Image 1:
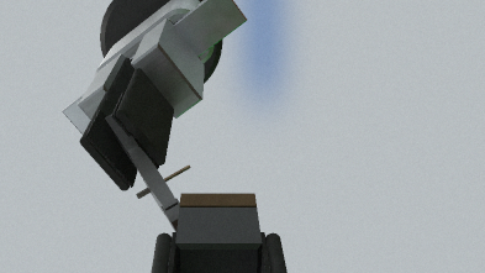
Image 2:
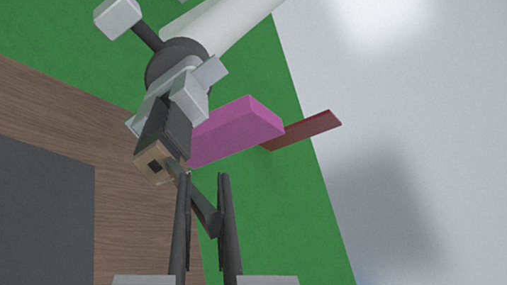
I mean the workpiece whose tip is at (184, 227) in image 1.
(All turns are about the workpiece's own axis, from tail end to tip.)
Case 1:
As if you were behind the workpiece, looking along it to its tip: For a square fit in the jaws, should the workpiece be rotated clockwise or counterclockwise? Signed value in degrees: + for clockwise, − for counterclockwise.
15
